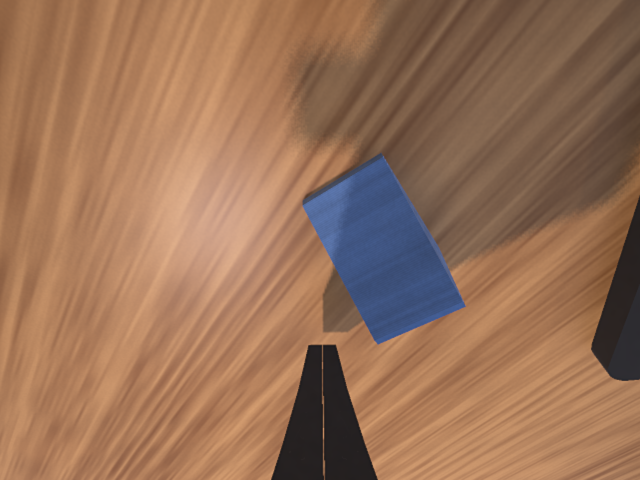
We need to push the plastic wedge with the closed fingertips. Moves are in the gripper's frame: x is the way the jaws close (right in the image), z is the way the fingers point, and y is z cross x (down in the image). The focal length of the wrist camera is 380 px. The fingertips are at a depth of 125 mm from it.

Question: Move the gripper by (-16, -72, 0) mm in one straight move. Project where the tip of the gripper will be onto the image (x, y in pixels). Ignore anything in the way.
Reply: (249, 149)

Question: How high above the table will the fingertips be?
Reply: 13 mm

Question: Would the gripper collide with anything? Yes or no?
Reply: No

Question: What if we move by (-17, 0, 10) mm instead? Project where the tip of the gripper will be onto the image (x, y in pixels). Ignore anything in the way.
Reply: (273, 336)
